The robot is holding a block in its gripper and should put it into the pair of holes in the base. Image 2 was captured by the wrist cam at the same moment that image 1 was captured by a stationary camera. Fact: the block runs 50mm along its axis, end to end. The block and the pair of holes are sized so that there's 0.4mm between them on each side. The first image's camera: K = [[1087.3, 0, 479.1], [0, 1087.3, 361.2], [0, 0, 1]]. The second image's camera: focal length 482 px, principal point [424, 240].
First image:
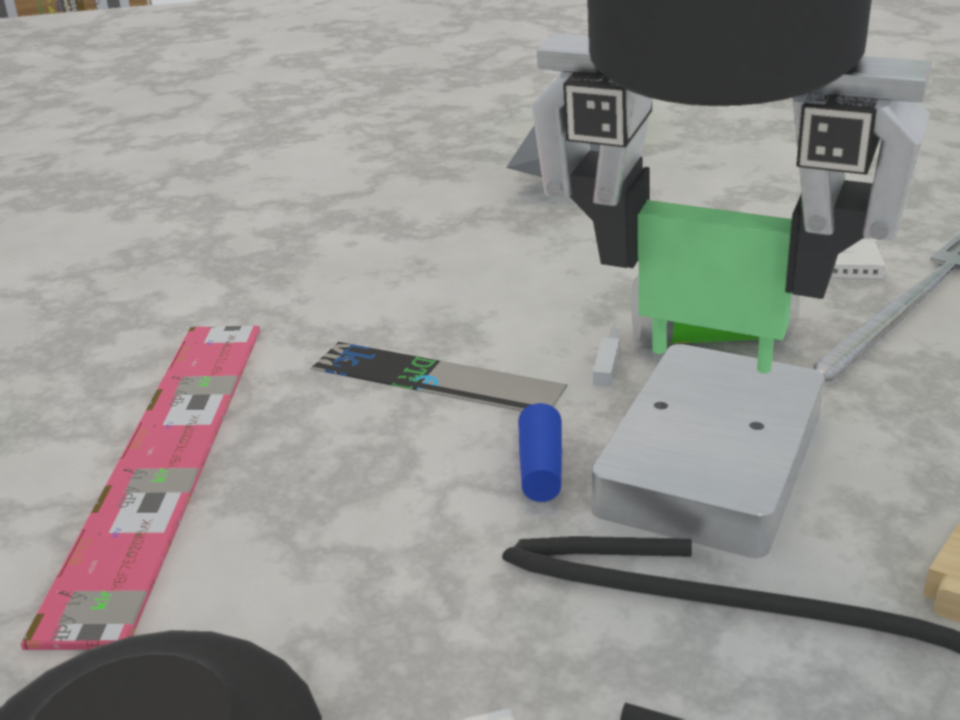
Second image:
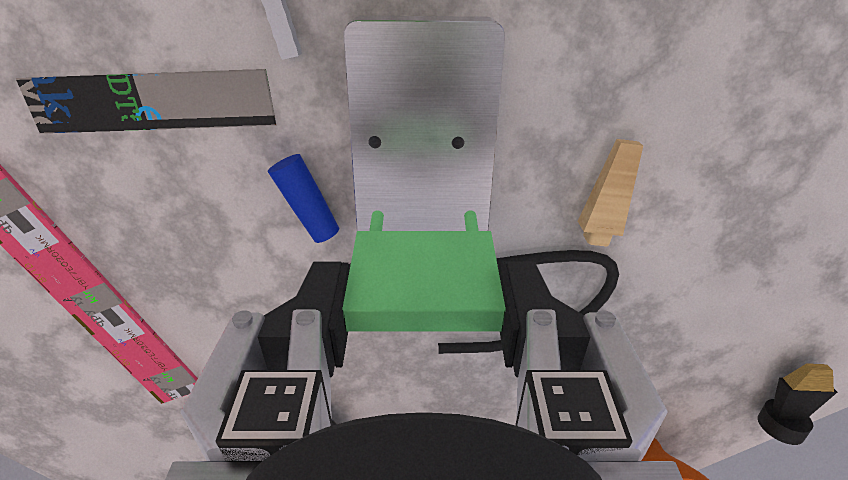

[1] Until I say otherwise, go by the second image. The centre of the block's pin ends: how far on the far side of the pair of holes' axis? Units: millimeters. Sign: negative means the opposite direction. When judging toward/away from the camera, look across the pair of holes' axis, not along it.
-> 15.7
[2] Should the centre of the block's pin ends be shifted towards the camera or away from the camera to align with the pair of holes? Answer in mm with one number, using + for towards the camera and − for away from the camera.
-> 15.7
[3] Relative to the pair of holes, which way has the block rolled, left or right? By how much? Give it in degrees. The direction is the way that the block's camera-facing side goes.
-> 1° left
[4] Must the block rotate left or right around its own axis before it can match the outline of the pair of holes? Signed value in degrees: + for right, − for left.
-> 1
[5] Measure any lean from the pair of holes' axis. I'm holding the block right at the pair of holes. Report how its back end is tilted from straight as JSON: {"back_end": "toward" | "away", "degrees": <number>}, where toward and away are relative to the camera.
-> {"back_end": "away", "degrees": 7}
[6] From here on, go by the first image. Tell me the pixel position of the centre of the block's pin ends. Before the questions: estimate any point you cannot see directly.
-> [710, 360]
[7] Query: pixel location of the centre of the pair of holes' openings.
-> [708, 415]
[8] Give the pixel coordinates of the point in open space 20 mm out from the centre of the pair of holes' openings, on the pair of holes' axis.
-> [712, 363]
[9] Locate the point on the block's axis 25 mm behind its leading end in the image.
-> [713, 291]
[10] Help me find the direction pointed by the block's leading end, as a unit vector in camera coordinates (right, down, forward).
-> [0.09, 0.79, 0.60]
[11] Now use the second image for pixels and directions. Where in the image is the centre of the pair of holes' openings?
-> [416, 142]
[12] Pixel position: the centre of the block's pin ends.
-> [423, 214]
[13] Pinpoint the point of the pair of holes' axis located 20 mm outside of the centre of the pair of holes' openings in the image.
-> [415, 161]
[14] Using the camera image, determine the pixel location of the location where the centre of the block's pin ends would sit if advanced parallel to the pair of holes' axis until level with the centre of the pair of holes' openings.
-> [423, 180]
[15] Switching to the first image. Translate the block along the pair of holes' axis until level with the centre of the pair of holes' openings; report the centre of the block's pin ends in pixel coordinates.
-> [703, 442]
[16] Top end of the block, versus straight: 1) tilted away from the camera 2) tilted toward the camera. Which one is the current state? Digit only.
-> 2
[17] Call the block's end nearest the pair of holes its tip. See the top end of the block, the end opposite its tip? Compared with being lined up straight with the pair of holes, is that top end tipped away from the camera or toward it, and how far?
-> Toward the camera, 7 degrees.
